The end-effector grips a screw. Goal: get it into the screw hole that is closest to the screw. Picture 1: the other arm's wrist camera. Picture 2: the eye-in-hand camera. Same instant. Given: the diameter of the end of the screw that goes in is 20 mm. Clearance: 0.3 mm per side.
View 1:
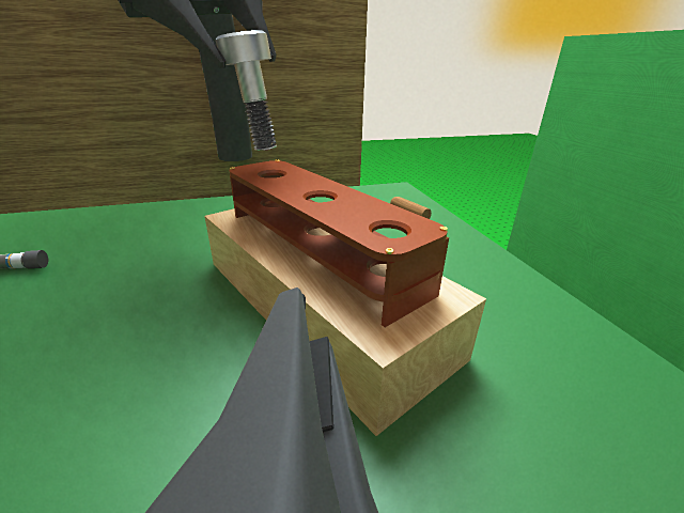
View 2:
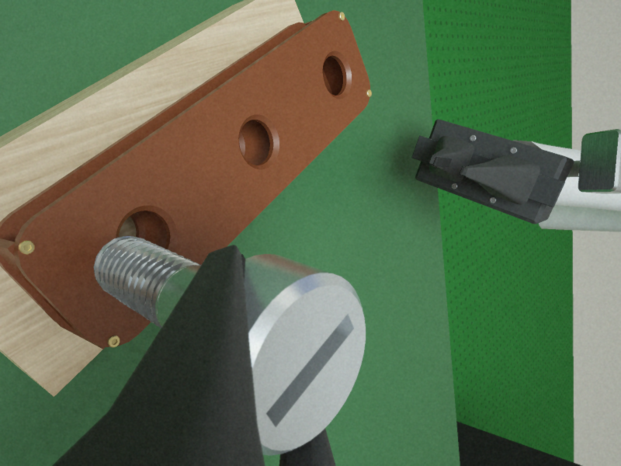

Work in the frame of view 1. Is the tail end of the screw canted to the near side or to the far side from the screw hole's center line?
Far side
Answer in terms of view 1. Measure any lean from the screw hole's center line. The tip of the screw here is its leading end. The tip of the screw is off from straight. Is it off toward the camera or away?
toward
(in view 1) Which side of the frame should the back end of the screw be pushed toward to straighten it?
Right
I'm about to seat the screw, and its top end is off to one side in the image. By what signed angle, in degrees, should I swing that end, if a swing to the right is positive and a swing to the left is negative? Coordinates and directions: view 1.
7.7°
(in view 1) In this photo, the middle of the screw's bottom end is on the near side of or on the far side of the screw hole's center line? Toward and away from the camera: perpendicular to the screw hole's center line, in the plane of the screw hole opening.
Far side
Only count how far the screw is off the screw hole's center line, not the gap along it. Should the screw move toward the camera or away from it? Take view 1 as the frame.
toward
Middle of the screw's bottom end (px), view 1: (265, 148)
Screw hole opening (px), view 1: (272, 173)
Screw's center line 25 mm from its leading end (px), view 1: (259, 117)
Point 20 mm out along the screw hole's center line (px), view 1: (270, 149)
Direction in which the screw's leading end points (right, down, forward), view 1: [0.12, 0.87, 0.47]
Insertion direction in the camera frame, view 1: [-0.01, 0.88, 0.48]
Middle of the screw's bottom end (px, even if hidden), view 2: (124, 264)
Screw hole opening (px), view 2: (148, 238)
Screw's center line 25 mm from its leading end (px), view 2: (163, 286)
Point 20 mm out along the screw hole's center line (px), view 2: (177, 242)
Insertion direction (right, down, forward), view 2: [-0.74, -0.06, 0.67]
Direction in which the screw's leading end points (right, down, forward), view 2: [-0.72, -0.20, 0.66]
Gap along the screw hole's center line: 17.1 mm
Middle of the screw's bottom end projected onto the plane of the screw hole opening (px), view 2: (101, 259)
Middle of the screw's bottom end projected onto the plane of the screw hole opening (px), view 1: (267, 167)
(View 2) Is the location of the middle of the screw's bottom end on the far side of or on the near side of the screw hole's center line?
Near side
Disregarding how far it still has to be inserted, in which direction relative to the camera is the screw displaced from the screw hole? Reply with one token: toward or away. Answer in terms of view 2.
toward
